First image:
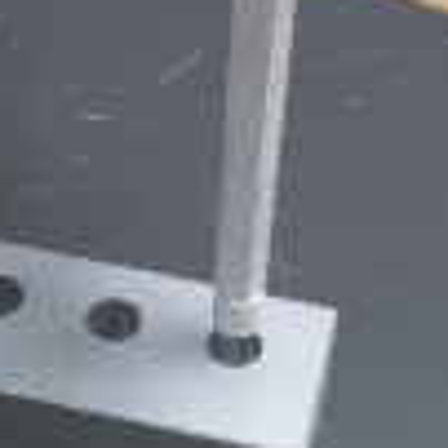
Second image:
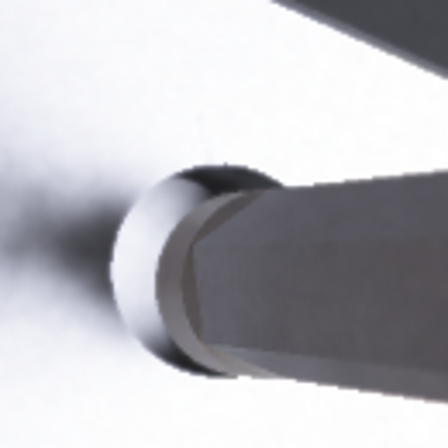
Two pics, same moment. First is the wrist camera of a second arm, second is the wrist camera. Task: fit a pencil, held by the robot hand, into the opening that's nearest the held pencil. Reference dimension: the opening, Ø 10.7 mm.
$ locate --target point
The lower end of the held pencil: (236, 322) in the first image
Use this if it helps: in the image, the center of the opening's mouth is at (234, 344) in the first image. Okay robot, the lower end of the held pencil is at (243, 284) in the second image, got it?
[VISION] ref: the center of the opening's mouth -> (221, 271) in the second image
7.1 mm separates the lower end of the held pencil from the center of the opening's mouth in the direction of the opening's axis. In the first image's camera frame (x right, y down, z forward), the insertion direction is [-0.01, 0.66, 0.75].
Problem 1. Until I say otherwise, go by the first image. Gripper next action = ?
It's lined up and straight, so push it straight in.
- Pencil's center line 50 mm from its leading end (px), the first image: (254, 113)
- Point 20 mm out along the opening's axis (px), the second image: (291, 268)
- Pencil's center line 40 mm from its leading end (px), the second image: (411, 288)
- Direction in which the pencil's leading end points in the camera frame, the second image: [-0.28, -0.01, 0.96]
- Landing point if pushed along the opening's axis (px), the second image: (220, 284)
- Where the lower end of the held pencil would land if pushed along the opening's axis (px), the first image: (234, 347)
